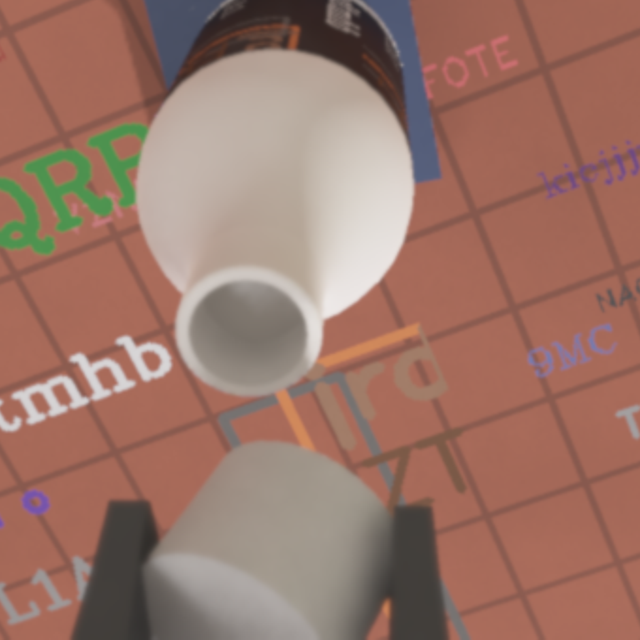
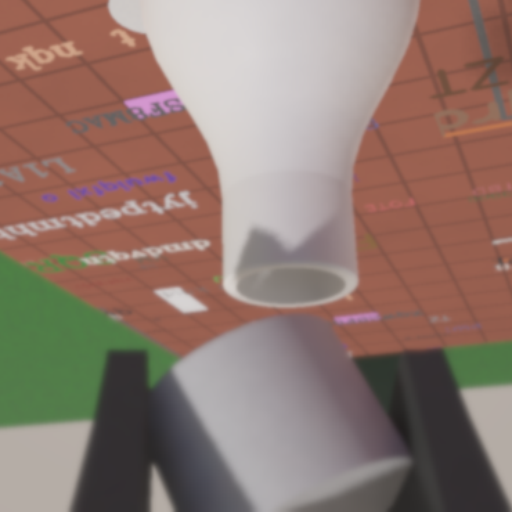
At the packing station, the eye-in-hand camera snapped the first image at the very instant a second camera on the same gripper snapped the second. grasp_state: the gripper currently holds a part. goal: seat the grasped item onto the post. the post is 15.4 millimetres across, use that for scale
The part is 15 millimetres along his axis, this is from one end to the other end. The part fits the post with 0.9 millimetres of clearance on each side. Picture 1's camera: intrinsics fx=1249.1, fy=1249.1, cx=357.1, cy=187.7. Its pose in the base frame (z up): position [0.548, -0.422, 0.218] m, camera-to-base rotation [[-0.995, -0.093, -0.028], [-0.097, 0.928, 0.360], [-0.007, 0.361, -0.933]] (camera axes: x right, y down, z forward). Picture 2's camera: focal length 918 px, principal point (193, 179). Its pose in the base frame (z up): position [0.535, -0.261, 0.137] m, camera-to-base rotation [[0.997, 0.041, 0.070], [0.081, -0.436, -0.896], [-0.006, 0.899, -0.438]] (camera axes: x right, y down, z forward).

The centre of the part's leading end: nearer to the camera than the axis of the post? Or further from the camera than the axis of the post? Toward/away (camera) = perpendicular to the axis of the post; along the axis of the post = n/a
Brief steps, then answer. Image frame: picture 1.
Picture 1: leading end at (308, 520), post at (248, 334)
Picture 2: leading end at (236, 379), post at (290, 286)
Let g be the gap along the axis, d the offset away from picture 1's camera, and s the offset to the right in picture 1
s ≈ 8.4 mm
In picture 1 it looks 16.8 mm out along the axis: 0.47 g + 0.88 d - 0.06 s = 16.8
In picture 2 it looks 8.6 mm out along the axis: 0.94 g - 0.32 d - 0.07 s = 8.6
Solving: g = 13.9 mm, d = 12.2 mm
So: further
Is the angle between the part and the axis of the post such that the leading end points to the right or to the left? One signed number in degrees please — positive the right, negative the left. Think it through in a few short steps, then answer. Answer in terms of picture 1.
Leading end at (308, 520)
10 mm back along its center line: (259, 597)
If it were straight, that would be at (303, 588)
The difference has a component of 42.4 px to the left
At about 10.95 px/mm, that's 42.4 / 10.95 = 3.9 mm
Its rear end leans asin(3.9 / 10) = 23° that way, so its leading end points to the right
So: 23
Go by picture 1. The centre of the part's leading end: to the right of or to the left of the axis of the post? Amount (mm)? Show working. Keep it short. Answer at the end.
Leading end at (308, 520), post at (248, 334)
Gap along the axis ≈ 13.9 mm
Pushed straight on, it lands at (314, 442)
Its miss has a component of 78.7 px to the right
Scale that way ≈ 9.39 px/mm
Offset = 78.7 / 9.39 = 8.4 mm
So: 8.4 mm right
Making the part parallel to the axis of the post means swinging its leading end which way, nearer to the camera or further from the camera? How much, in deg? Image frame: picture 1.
16° further
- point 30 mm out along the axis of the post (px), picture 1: (216, 505)
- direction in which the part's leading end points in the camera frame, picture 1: [0.42, -0.51, 0.75]
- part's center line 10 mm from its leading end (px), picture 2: (285, 473)
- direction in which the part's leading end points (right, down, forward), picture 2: [-0.41, -0.71, 0.58]
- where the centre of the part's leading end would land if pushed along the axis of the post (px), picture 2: (234, 243)
